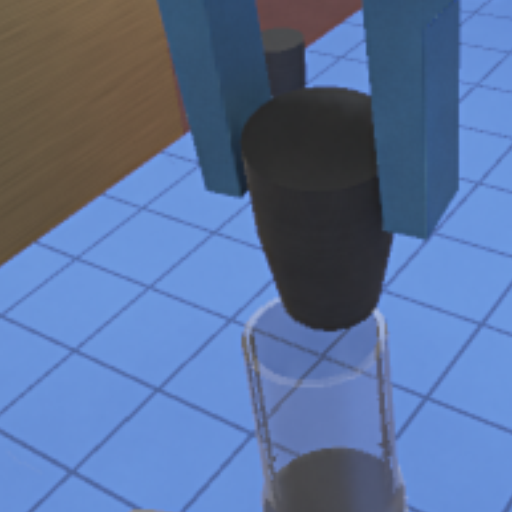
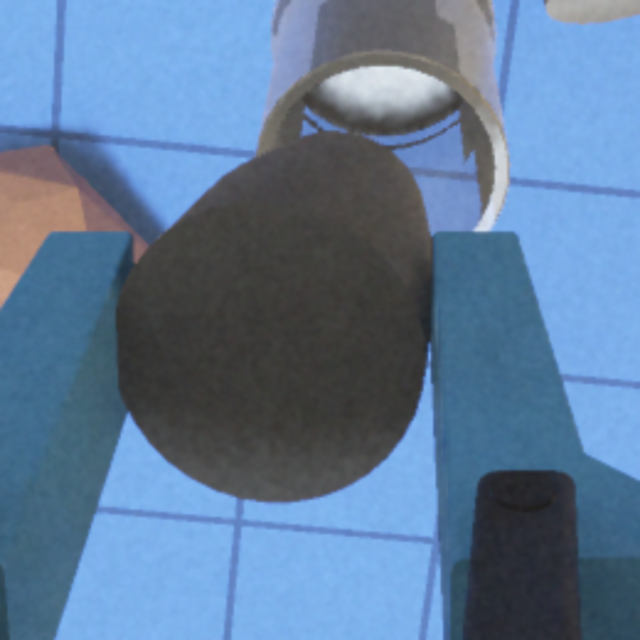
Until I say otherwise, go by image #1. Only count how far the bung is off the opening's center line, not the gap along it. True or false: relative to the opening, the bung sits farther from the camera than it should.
False
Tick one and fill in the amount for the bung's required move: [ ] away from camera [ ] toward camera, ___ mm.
Away from camera, 2.9 mm
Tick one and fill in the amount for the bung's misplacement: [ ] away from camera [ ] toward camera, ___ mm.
Toward camera, 2.9 mm
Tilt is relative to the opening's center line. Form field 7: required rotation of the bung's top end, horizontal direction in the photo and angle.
Left, 1.5°
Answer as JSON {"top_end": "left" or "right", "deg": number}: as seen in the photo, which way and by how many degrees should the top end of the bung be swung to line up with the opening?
{"top_end": "left", "deg": 1.5}
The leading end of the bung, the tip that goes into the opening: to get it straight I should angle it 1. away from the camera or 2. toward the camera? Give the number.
2
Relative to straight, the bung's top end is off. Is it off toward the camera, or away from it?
toward
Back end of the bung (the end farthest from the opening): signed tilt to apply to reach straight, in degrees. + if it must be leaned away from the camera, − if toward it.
10.7°
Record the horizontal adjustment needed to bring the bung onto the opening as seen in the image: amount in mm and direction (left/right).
4.6 mm left
